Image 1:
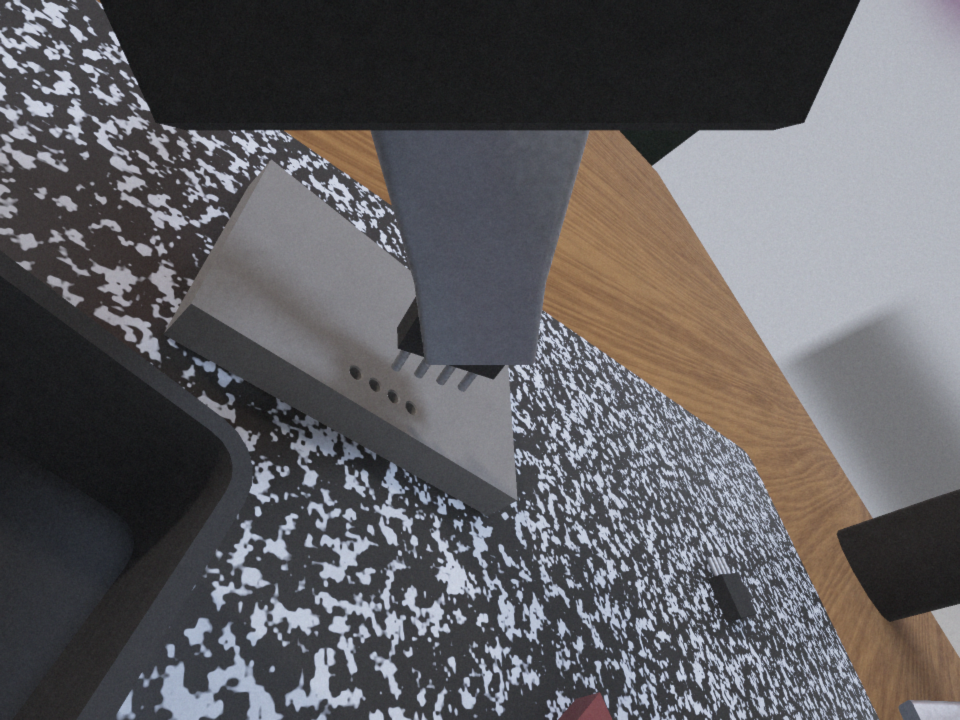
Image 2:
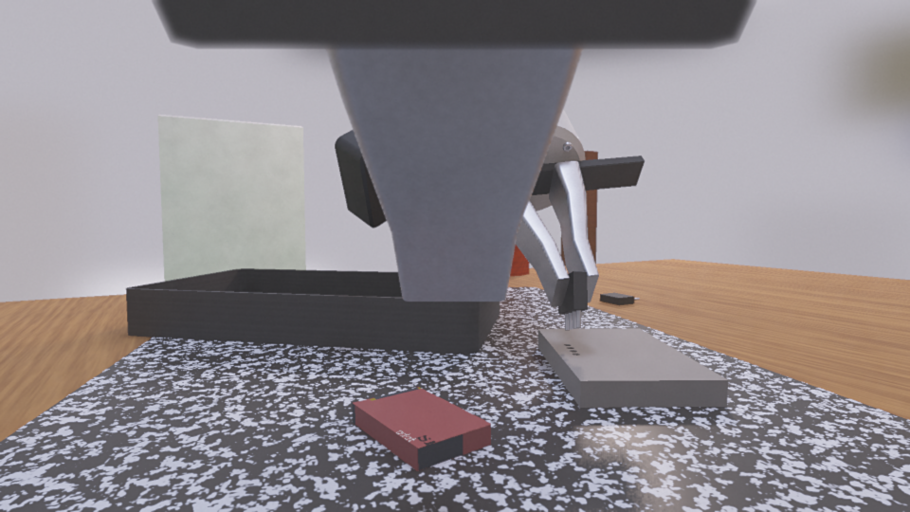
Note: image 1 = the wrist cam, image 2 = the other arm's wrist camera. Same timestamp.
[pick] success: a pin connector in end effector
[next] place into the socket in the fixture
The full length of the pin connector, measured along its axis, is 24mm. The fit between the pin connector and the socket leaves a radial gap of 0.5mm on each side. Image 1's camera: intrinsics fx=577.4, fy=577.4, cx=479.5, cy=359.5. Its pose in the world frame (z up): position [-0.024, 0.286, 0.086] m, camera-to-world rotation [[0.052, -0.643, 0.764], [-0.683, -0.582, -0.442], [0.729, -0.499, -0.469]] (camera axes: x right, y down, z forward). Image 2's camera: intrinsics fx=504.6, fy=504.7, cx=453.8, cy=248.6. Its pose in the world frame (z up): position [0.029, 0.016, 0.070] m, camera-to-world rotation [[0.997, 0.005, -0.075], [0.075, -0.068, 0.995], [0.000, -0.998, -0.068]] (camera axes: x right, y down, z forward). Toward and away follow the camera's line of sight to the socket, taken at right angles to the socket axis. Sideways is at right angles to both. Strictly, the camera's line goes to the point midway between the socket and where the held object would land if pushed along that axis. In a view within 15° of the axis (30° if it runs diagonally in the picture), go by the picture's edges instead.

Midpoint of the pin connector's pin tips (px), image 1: (429, 378)
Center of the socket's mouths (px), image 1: (384, 391)
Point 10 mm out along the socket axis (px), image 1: (416, 367)
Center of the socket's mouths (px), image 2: (571, 349)
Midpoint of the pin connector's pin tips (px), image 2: (572, 329)
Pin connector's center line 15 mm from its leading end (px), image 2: (572, 295)
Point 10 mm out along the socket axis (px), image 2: (572, 327)
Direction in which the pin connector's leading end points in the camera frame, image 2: [-0.04, 0.97, -0.23]
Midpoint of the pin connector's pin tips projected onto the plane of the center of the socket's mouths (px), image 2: (572, 351)
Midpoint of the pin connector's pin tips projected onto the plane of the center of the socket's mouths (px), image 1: (397, 400)
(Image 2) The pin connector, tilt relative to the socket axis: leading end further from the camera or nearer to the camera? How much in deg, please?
17° nearer
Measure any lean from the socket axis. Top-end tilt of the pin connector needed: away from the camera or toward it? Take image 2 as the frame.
The top end needs tilting 17° toward the camera.
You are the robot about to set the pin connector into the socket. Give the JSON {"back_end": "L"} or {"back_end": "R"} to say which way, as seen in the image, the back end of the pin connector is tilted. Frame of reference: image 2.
{"back_end": "L"}
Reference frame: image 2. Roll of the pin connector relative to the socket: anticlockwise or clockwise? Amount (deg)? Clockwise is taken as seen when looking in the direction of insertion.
5° anticlockwise
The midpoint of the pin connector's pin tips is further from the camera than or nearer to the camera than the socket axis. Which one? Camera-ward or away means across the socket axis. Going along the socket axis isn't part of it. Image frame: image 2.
Nearer
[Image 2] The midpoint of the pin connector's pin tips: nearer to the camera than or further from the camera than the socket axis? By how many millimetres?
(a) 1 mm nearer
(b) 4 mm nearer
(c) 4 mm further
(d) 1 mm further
b
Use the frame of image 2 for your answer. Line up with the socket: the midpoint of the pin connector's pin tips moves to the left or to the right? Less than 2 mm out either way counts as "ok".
ok
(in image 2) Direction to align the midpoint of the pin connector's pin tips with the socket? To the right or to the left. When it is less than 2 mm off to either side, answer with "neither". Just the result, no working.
neither
